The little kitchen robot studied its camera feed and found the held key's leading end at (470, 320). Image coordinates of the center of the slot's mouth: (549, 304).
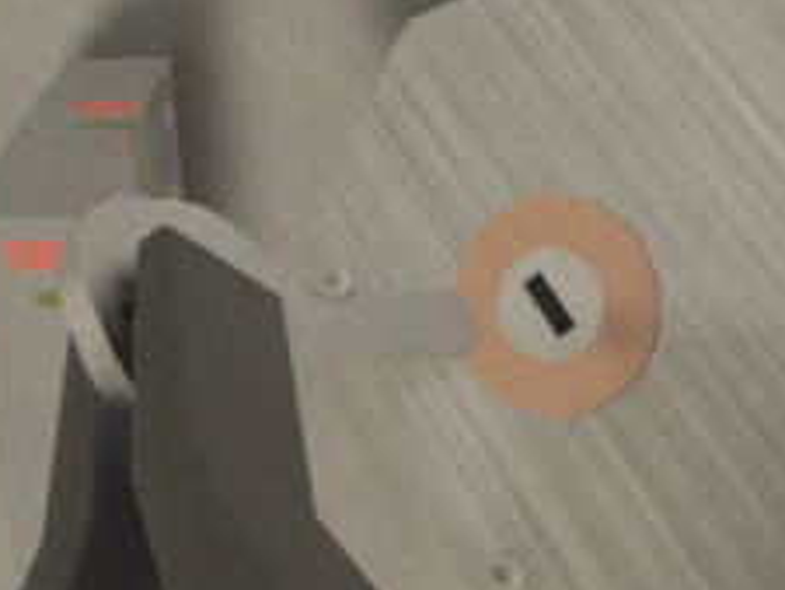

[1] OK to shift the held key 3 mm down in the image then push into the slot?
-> No. That move goes the wrong way. Tilt the held key's back end 3.0° up in the image and 4.3° closer to the camera, pivoting on its leading end. Roll it 3.9° counterclockwise, as seen from its back end. Move the held key 3 mm up in the image. Then slide it straight in.
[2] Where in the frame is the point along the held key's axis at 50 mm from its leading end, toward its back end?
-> (142, 324)
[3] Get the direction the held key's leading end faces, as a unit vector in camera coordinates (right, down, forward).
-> [0.72, 0.08, 0.69]
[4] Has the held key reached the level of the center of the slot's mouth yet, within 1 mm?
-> No
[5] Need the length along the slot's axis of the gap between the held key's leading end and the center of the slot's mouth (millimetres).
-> 18 mm
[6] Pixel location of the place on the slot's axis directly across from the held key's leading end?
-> (473, 296)
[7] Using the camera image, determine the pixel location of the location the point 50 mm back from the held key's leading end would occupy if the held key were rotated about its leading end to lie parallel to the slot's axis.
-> (175, 297)
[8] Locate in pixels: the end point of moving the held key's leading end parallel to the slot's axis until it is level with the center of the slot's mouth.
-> (546, 326)
